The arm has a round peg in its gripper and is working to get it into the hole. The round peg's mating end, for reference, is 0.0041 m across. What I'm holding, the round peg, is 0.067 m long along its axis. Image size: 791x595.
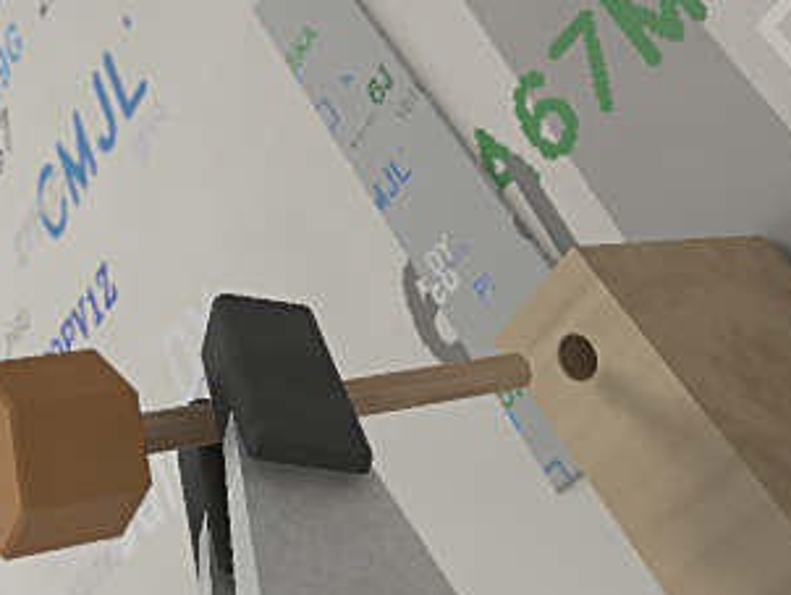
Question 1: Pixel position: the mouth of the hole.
x=576, y=357
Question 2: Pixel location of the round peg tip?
x=517, y=370
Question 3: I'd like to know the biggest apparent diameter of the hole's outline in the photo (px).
49
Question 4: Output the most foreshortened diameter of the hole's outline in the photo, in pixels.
36
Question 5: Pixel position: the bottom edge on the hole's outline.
x=582, y=381
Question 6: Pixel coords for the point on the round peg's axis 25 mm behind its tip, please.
x=346, y=399
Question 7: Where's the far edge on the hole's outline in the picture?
x=558, y=359
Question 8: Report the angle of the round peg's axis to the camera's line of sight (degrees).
46
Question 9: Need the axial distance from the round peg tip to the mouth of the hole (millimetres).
9.6
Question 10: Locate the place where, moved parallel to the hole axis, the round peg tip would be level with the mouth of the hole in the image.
x=575, y=363
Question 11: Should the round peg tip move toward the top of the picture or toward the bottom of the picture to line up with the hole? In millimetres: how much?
0.7 mm up
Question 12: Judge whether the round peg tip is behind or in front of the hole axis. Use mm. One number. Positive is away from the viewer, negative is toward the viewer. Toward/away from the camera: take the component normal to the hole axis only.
+0.3
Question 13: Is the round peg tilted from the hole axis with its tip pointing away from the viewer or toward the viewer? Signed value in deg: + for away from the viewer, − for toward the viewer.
-2
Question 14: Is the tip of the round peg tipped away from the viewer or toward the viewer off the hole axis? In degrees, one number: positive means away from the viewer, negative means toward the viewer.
-2
